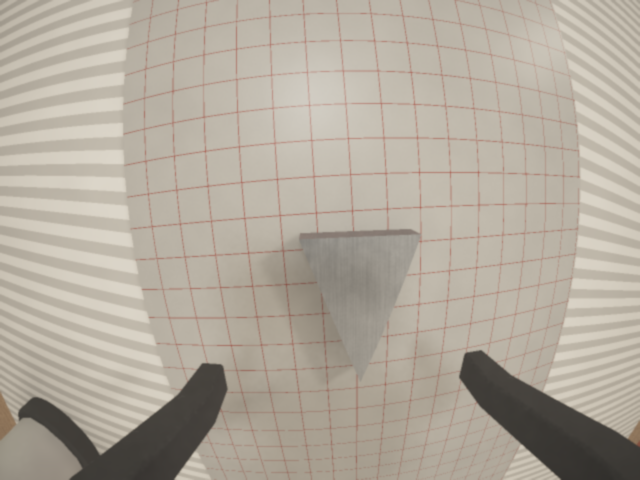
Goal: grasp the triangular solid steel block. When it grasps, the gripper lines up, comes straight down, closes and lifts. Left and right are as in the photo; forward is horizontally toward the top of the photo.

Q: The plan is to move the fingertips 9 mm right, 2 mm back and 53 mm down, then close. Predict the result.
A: It's held firmly, and lifts cleanly.
